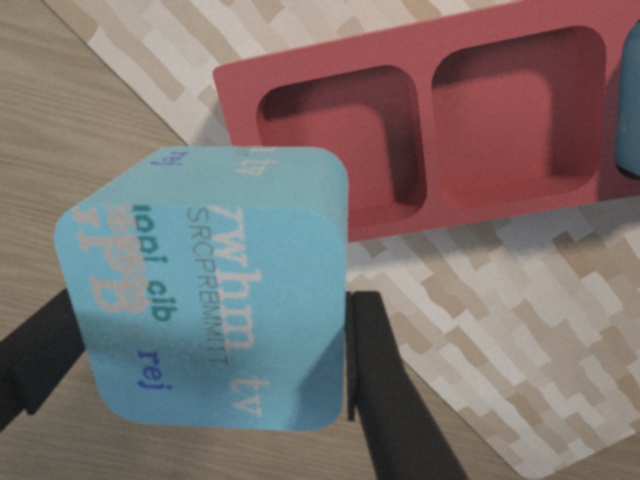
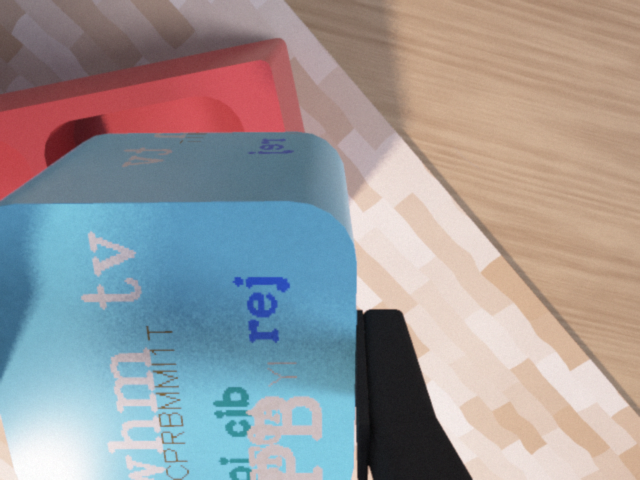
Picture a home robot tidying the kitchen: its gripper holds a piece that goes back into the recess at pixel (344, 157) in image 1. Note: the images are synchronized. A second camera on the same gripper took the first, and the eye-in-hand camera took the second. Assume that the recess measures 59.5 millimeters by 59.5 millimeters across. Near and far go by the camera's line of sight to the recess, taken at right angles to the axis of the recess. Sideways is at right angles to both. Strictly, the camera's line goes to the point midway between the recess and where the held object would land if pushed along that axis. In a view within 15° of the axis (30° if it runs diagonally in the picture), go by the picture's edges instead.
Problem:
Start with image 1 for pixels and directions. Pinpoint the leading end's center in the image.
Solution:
[250, 242]
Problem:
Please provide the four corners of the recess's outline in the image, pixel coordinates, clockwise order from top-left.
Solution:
[248, 92], [413, 58], [430, 215], [285, 239]
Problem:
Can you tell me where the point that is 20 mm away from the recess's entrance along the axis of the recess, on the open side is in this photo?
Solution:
[344, 171]
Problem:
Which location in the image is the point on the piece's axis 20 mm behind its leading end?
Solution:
[233, 279]
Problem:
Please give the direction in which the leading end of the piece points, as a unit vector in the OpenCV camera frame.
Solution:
[0.07, -0.44, 0.89]
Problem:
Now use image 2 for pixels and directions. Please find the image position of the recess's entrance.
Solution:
[162, 206]
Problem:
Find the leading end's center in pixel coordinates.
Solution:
[214, 261]
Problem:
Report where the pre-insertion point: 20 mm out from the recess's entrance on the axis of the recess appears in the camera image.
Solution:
[142, 234]
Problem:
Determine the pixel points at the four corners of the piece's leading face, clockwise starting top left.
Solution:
[61, 133], [345, 131], [344, 369], [103, 371]
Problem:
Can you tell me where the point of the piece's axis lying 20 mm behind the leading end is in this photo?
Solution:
[197, 308]
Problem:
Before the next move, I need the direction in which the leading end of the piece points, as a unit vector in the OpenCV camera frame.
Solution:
[0.00, -0.39, 0.92]
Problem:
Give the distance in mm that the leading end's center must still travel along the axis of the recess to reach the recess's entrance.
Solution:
55.7 mm
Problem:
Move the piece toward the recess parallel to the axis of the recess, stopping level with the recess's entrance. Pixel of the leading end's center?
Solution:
[250, 175]
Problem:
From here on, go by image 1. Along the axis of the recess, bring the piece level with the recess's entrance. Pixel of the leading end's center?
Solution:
[274, 182]
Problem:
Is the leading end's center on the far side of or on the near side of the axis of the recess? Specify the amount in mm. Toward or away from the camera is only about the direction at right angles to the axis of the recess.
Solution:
15.4 mm to the far side
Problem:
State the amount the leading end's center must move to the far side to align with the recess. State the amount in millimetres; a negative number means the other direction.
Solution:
-15.4
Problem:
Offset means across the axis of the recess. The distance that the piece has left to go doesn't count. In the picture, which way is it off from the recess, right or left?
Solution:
left
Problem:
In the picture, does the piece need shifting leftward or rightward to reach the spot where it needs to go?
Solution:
It needs shifting rightward.
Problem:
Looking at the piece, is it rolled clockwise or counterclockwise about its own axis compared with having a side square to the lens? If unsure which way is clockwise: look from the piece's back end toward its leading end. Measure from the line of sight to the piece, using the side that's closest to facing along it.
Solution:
counterclockwise
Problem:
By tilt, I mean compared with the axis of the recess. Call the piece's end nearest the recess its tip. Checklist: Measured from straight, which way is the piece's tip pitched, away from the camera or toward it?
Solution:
The tip is pitched 2° toward the camera.
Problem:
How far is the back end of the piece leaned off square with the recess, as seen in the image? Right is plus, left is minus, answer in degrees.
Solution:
-2°
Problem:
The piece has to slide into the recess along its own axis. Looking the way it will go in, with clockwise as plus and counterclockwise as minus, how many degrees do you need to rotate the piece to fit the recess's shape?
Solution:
-11°
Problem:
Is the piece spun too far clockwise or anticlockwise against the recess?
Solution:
clockwise
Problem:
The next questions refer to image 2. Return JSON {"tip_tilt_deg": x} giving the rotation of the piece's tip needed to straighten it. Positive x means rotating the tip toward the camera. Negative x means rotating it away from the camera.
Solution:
{"tip_tilt_deg": 3}
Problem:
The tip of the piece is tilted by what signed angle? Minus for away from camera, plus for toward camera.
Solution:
-3°
